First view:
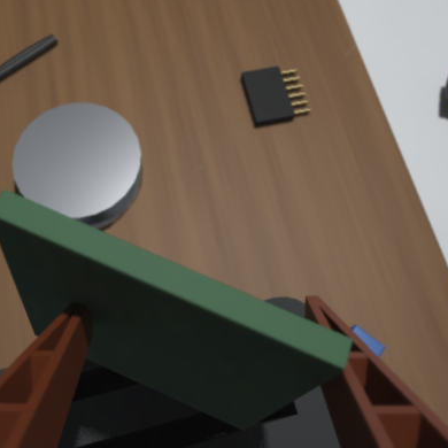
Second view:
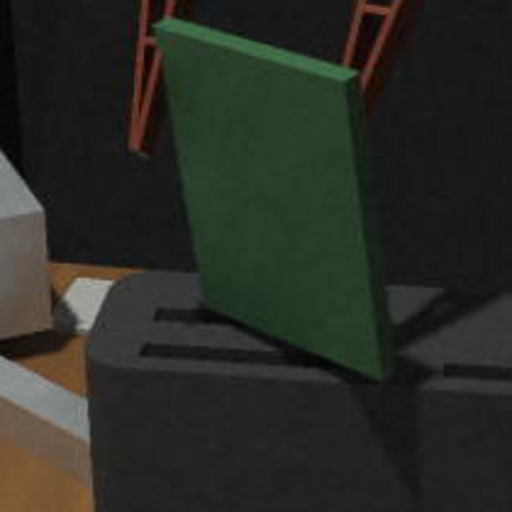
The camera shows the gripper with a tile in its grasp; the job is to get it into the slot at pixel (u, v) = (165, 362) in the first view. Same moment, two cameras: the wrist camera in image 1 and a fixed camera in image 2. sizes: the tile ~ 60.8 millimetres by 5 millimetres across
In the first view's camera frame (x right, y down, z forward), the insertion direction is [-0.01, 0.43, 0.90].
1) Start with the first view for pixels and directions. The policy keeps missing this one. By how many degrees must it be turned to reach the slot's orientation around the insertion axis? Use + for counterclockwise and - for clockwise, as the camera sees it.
37°
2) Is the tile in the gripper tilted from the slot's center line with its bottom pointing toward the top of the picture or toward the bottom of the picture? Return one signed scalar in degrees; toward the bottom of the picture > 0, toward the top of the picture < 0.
6
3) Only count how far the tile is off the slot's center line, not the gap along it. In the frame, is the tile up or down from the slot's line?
It's down from the line in the frame.
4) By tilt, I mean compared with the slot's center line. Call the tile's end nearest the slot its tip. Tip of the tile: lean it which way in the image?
Right
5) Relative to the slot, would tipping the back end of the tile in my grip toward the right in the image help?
No
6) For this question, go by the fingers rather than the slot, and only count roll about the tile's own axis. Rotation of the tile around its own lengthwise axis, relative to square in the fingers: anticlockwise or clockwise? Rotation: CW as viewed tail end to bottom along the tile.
clockwise
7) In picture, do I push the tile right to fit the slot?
Yes
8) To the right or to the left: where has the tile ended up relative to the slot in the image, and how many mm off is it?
To the left, 6.4 mm
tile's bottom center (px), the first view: [141, 373]
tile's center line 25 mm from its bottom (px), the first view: [146, 351]
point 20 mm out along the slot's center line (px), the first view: [164, 353]
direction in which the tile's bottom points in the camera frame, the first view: [-0.12, 0.52, 0.85]
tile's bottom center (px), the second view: [297, 338]
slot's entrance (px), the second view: [267, 357]
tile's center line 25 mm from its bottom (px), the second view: [283, 249]
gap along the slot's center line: 5.0 mm
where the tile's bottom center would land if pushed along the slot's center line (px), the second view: [297, 356]
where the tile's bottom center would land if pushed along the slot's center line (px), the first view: [142, 374]
